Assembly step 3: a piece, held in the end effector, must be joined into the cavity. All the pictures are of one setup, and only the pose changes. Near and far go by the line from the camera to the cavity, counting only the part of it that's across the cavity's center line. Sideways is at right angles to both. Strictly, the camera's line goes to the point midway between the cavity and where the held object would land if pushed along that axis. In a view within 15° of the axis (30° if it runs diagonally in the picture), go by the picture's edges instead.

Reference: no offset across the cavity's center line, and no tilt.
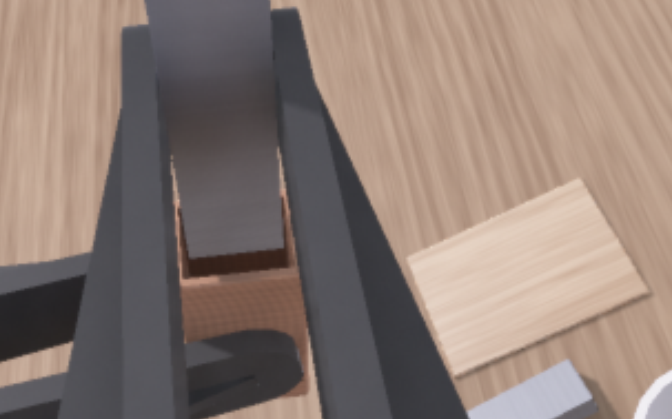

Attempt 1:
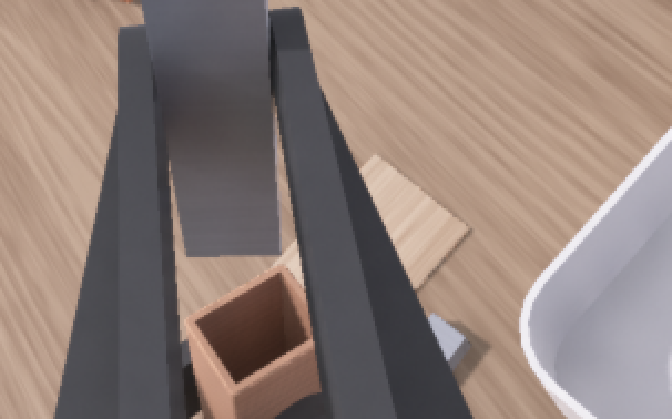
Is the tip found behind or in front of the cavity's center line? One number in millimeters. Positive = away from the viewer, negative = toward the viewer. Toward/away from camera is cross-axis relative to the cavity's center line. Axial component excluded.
4.7
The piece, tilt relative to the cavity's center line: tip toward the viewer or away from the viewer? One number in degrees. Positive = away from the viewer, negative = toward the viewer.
-1
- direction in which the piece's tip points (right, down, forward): [0.09, 0.72, 0.69]

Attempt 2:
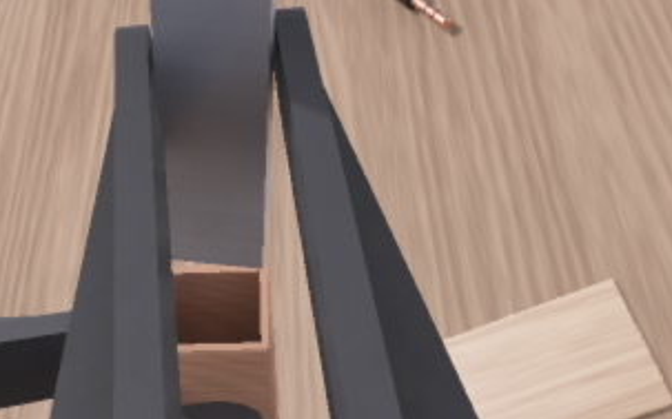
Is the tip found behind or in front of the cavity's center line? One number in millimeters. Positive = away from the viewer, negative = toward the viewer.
2.6
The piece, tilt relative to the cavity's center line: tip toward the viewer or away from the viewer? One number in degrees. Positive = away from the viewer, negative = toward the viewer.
0
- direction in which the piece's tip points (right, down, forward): [0.02, 0.75, 0.66]

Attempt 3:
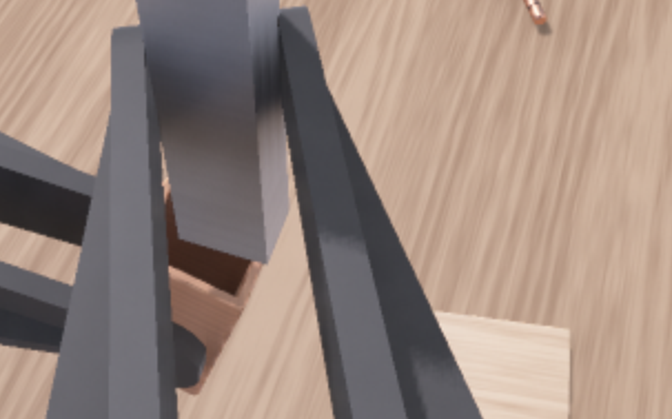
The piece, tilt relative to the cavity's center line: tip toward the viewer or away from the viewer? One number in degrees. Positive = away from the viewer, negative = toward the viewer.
-1
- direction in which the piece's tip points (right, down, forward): [0.09, 0.70, 0.71]

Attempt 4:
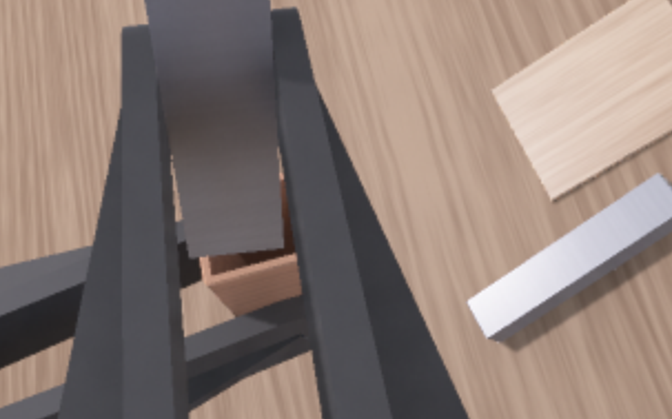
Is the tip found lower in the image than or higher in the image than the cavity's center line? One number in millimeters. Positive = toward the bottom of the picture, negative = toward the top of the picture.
4.9
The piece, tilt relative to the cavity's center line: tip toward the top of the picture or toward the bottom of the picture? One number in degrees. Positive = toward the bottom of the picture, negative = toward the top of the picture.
12
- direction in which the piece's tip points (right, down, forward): [0.09, 0.70, 0.71]

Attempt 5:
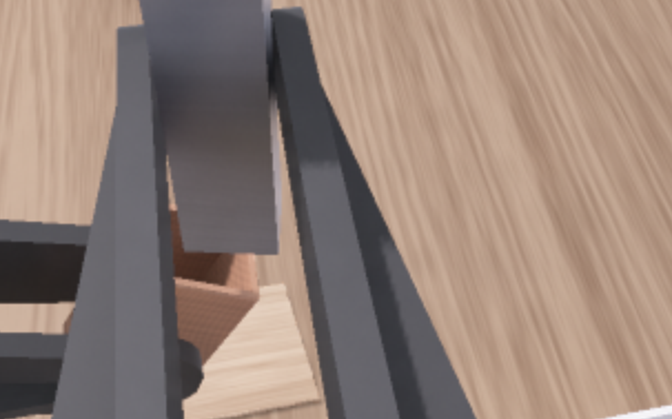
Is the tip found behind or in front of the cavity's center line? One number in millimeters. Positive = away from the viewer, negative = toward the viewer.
-3.5
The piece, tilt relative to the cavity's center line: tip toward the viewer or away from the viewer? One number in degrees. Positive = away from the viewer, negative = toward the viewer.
18
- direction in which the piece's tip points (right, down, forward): [0.09, 0.70, 0.71]

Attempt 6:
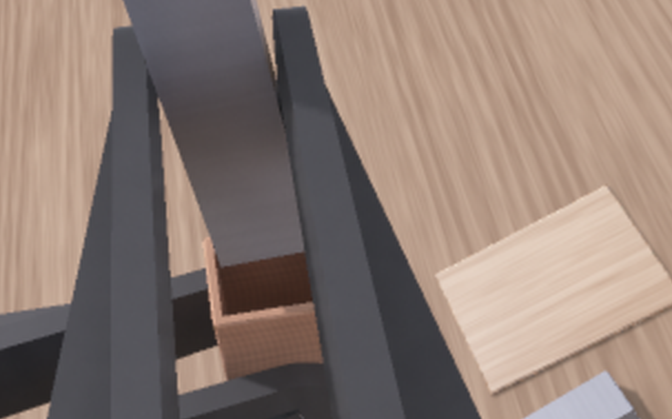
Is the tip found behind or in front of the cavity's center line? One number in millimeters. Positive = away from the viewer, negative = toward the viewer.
2.7
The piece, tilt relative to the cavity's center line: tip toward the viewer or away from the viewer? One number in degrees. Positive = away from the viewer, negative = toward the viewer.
-3
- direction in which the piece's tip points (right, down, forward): [0.23, 0.72, 0.65]

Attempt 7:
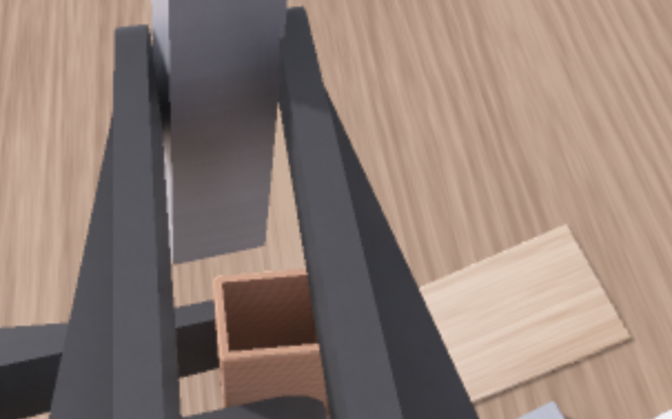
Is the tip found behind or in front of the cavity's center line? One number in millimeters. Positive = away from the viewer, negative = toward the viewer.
0.1
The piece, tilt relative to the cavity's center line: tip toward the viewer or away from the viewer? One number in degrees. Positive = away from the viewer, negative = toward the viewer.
-1
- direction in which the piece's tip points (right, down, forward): [0.00, 0.72, 0.70]
